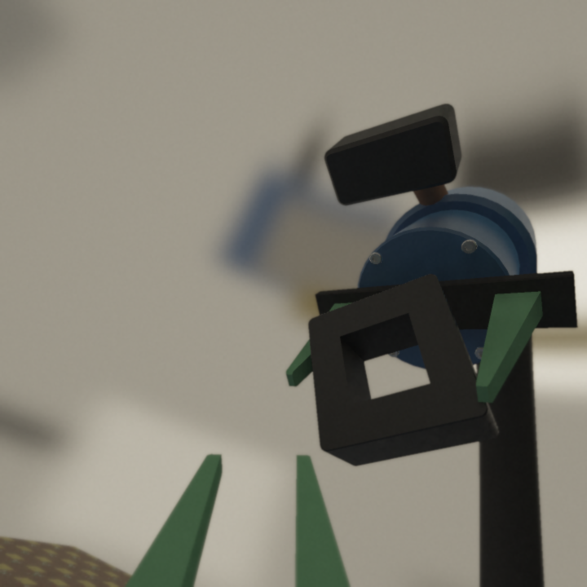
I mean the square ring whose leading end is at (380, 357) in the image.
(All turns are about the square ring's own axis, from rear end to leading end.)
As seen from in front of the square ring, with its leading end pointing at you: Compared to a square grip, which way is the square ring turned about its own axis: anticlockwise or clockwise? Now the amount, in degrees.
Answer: 20° anticlockwise
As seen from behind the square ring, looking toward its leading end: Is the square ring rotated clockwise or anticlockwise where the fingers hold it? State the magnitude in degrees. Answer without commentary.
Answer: 20° clockwise
